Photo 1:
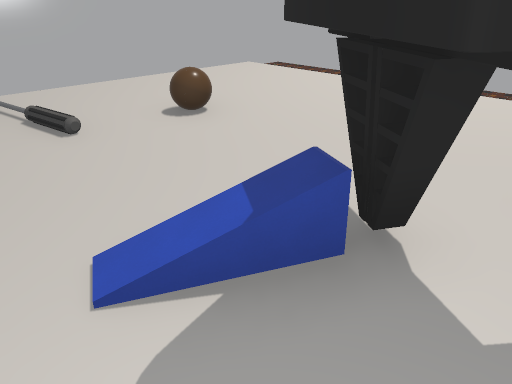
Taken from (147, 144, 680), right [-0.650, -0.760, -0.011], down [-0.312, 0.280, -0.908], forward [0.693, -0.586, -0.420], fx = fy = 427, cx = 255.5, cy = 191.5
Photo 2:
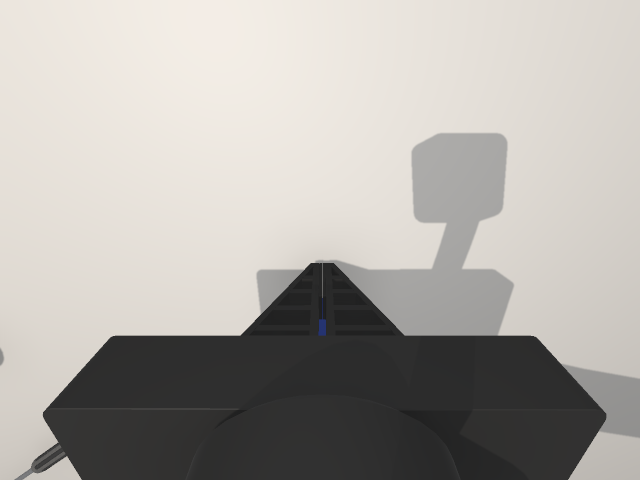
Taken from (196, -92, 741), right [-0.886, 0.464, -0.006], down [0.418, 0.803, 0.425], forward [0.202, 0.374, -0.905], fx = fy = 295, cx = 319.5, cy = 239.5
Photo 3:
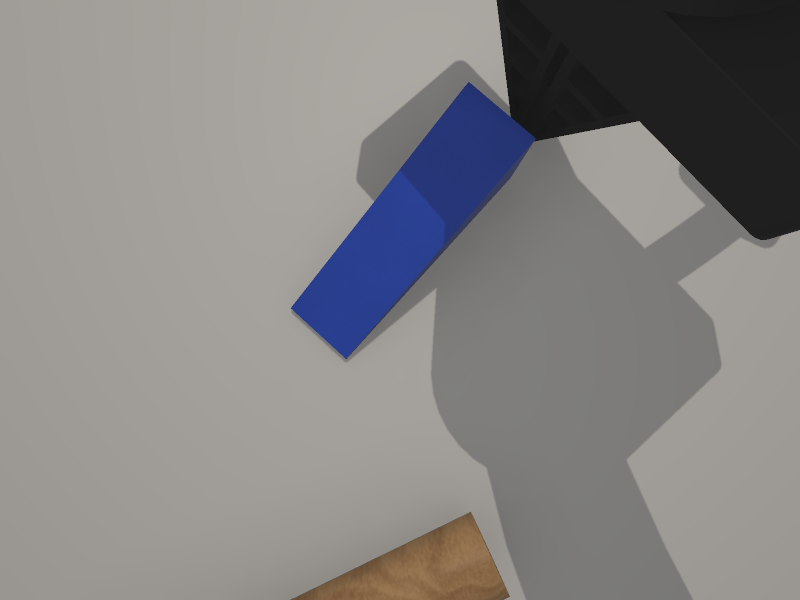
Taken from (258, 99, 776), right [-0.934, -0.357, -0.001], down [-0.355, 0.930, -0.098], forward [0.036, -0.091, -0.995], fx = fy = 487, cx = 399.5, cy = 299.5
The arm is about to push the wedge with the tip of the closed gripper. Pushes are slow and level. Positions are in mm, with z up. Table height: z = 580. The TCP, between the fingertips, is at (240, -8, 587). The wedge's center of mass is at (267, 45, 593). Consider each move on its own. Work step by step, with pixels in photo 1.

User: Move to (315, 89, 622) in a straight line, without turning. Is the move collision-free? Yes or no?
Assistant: Path of the gripper's tip: (381, 220) to (91, 155)
Height above the table: 7 mm to 42 mm
After 15 mm, a finger hits the wedge at (350, 169).
Answer: No

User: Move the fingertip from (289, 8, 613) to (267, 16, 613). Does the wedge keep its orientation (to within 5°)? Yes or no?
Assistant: Center of mass: (252, 225)
Path: (281, 147) to (302, 164)
Looking along the push, its line passes 27 mm left of the center of mass.
Pushing on the left turns it clockwise.
Answer: No

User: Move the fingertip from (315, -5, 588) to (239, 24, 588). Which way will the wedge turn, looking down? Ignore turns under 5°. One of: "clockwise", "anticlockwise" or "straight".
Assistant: Center of mass: (252, 225)
Path: (265, 173) to (336, 245)
Looking along the push, its line passes 29 mm left of the center of mass.
Pushing on the left turns it clockwise.
Answer: clockwise

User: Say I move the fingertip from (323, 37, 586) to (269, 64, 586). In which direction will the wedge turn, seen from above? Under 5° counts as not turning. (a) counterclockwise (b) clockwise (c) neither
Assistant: Center of mass: (252, 225)
Path: (195, 192) to (211, 253)
Looking along the push, its line passes 18 mm right of the center of mass.
Pushing on the right turns it counterclockwise.
Answer: a

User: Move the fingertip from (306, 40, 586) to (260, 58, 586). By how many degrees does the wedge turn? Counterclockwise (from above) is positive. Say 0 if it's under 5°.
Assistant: Center of mass: (252, 225)
Path: (208, 205) to (238, 257)
Looking along the push, its line passes 10 mm right of the center of mass.
Pushing on the right turns it counterclockwise.
Answer: 43
